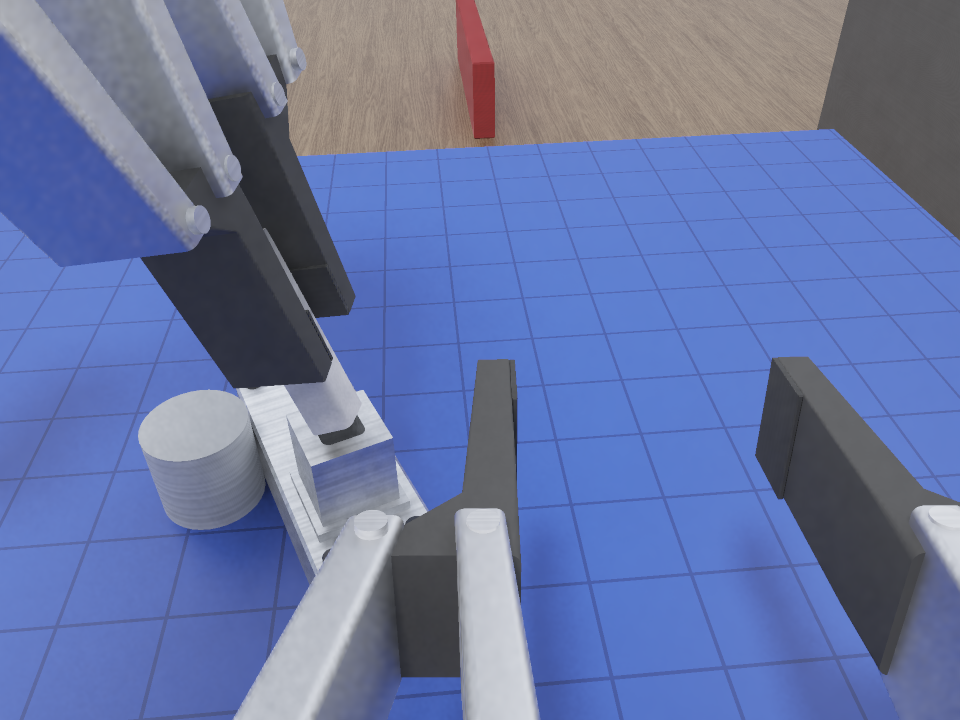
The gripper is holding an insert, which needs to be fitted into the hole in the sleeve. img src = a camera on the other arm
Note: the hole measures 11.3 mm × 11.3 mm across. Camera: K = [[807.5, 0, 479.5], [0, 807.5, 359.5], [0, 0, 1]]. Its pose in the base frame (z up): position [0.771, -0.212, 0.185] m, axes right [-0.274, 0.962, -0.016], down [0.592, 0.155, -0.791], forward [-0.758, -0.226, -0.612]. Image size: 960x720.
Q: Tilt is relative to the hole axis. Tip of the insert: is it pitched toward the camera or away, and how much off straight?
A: Toward, 12°
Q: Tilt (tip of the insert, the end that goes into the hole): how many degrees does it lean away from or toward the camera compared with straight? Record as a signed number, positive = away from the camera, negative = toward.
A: -12°
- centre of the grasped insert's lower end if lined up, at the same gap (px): (335, 410)
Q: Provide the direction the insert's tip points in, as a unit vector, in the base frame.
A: [0.02, 0.36, -0.93]
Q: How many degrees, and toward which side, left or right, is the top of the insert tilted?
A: 18 degrees, left
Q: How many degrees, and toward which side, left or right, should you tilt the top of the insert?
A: 18 degrees, right
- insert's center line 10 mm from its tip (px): (319, 385)
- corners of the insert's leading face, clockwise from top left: (325, 409), (363, 400), (350, 427), (310, 436)
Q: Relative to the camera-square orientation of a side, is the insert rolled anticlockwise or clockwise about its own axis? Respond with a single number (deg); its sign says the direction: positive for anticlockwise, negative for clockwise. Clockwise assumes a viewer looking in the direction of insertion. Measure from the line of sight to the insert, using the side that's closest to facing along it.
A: -34
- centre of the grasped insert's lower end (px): (337, 418)
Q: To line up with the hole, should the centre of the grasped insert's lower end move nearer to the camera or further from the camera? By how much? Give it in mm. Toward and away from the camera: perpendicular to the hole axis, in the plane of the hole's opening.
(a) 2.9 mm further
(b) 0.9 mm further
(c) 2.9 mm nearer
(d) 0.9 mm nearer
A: a
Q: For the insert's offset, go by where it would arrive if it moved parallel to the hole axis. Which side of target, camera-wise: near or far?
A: Near.
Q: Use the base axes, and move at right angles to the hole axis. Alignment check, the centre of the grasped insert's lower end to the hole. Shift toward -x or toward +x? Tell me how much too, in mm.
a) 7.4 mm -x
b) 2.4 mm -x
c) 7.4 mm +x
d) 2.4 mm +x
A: b
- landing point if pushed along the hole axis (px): (340, 433)
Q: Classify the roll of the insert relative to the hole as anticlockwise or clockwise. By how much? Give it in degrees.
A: clockwise, 36°
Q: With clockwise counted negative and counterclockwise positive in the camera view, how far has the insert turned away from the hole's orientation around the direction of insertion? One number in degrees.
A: -36°
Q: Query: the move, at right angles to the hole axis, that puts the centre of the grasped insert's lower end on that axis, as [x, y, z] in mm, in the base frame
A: [-2.4, -1.5, 0.0]
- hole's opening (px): (338, 425)
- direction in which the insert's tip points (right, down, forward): [0.36, 0.81, 0.47]
